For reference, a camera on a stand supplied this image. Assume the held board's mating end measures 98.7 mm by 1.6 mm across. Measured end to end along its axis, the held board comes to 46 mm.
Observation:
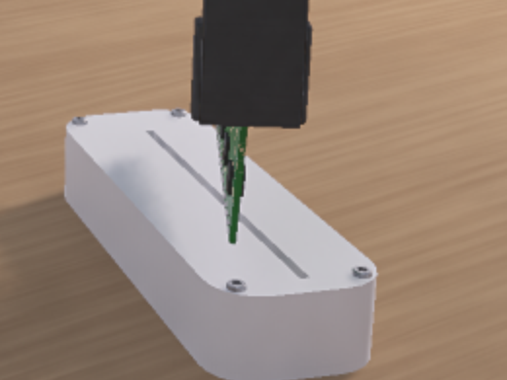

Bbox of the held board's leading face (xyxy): [208, 69, 235, 239]
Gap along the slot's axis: 13.8 mm
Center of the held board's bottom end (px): (220, 144)
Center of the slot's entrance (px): (217, 195)
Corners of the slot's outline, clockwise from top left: (147, 133), (155, 132), (306, 274), (296, 275)
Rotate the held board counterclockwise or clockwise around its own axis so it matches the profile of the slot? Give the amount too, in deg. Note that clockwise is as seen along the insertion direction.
19 degrees counterclockwise
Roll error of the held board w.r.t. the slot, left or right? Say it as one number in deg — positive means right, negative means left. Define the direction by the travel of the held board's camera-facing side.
-19
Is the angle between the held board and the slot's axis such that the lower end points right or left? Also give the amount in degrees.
2 degrees left
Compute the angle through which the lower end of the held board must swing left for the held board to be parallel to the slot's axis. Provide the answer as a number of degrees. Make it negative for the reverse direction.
-2
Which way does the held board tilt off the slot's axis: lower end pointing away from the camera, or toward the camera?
Away
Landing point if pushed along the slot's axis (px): (217, 196)
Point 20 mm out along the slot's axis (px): (221, 121)
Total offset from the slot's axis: 0.2 mm
